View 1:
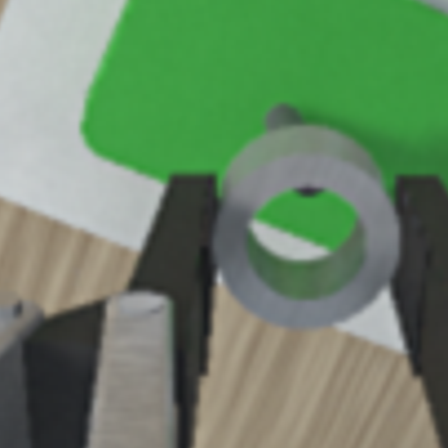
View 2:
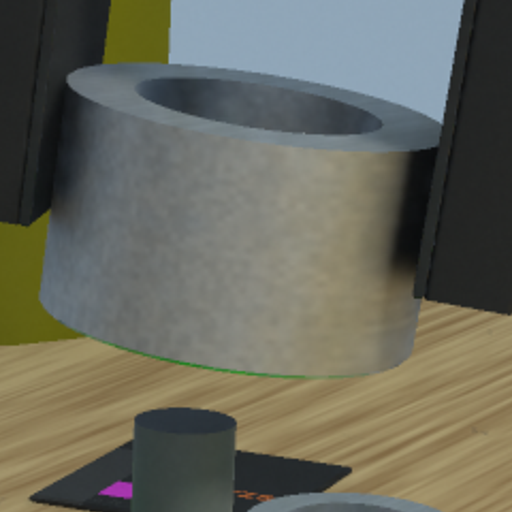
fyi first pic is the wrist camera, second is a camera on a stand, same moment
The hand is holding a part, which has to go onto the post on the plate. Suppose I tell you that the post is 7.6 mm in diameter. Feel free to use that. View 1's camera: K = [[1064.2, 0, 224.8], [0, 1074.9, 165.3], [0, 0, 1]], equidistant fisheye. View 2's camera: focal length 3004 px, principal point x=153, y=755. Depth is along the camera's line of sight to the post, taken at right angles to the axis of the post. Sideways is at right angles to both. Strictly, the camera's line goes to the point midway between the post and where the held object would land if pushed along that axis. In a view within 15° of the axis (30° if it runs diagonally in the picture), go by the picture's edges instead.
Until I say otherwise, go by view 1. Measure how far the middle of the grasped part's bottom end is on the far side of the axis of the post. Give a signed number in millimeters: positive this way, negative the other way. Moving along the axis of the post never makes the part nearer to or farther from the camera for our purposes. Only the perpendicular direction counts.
2.1
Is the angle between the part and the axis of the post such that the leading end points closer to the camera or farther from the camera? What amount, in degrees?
3 deg farther
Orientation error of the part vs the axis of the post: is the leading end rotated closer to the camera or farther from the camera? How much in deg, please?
3 deg farther
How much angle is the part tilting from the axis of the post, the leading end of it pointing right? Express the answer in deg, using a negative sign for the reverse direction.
6
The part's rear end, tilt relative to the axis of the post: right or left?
left
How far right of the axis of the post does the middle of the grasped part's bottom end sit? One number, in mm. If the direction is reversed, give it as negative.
-3.4
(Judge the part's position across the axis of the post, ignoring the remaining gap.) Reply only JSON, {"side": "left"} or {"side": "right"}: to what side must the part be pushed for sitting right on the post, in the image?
{"side": "right"}
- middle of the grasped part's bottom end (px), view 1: x=302, y=208
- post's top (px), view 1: x=309, y=175
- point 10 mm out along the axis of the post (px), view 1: x=319, y=194
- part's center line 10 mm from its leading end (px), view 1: x=305, y=230
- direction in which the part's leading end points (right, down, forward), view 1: [0.03, -0.30, 0.95]
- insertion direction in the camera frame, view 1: [-0.08, -0.30, 0.95]
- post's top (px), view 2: x=185, y=420
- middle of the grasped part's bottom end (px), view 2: x=225, y=323
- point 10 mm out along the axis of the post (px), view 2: x=190, y=286
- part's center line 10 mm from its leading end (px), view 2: x=245, y=190
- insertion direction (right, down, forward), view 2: [-0.03, 0.93, 0.36]
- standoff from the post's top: 6.7 mm
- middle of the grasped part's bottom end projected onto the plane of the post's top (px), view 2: x=221, y=412
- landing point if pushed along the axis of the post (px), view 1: x=296, y=194
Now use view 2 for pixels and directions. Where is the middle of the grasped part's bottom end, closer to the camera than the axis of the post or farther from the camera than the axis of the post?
farther
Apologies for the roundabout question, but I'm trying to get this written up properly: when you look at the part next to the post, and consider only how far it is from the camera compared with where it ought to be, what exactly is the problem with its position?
It's too far from the camera
